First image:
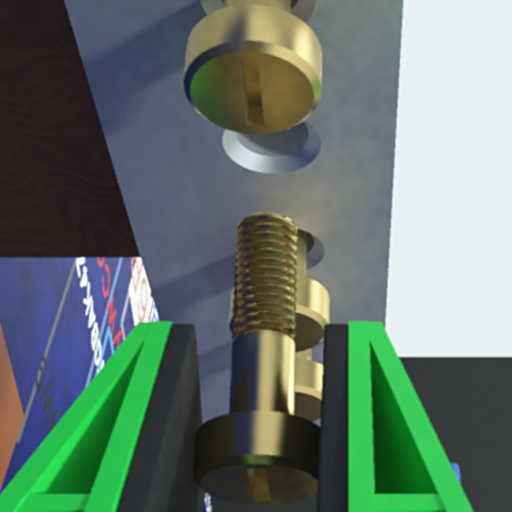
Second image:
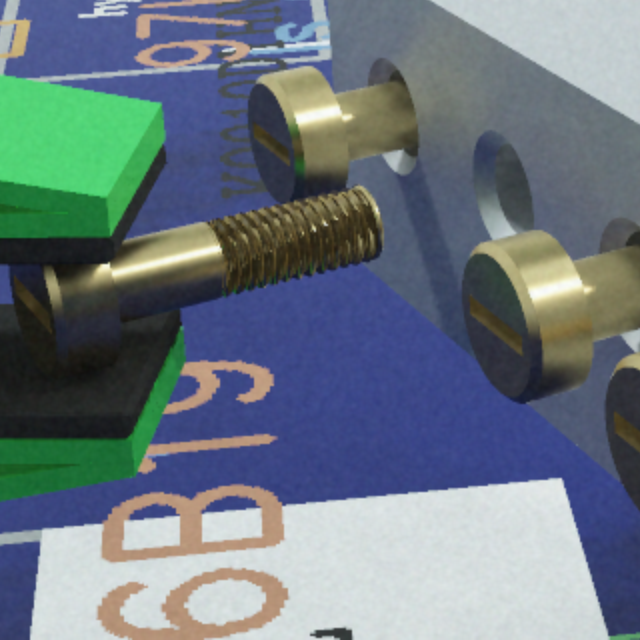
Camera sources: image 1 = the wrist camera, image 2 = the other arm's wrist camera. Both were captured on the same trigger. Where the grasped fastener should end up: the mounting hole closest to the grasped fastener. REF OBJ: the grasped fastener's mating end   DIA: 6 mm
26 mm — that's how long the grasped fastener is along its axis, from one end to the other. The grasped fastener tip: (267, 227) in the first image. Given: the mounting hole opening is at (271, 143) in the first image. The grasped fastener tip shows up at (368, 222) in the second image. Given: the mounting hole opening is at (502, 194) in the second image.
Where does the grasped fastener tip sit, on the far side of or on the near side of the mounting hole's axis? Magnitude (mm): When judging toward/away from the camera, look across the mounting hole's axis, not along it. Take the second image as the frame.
far side, 1 mm
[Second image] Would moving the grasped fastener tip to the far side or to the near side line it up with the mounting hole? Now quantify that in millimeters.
near side, 1 mm
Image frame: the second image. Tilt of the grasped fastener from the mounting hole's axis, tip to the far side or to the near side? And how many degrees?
far side, 1°
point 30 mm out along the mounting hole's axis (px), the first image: (260, 406)
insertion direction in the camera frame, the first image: [0.00, -0.87, 0.50]
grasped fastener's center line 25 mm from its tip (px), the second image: (52, 298)
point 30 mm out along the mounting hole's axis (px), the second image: (135, 283)
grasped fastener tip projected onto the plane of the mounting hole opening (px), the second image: (497, 191)
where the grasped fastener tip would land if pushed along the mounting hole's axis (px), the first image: (271, 138)
